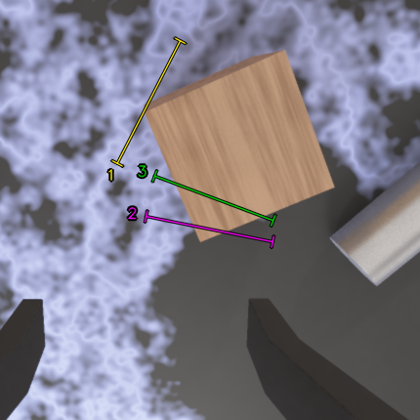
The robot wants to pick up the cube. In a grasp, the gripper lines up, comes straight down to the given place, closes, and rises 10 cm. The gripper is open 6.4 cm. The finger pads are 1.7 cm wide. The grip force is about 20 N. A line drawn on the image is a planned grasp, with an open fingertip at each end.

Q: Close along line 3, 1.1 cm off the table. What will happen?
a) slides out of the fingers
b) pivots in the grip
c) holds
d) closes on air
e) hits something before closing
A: a
